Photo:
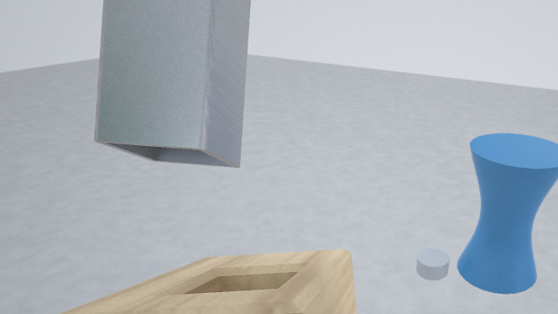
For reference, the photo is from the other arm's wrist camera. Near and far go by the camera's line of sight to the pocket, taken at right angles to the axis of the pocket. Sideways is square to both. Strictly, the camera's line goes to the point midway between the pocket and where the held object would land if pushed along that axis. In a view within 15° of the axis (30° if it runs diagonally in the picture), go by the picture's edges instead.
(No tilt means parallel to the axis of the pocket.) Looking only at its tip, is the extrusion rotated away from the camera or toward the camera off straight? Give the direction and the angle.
Toward the camera, 5°
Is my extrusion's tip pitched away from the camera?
No.
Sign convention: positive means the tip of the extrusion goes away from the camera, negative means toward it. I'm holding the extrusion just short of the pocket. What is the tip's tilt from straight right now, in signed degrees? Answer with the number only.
-5
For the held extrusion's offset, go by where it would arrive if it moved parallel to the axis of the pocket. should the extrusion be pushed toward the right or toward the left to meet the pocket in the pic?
toward the right
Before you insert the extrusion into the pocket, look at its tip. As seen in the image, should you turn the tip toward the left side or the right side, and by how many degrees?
The right side, 10 degrees
